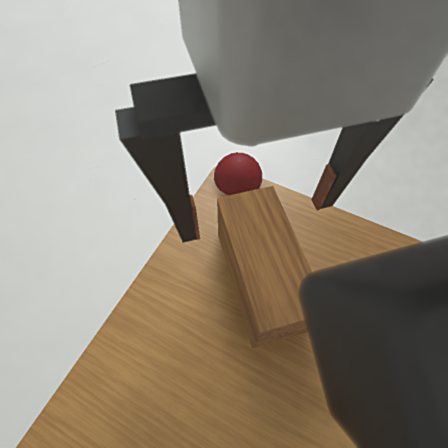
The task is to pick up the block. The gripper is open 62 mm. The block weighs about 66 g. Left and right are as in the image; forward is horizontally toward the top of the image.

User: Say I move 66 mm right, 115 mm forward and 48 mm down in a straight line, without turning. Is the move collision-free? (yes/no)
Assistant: no
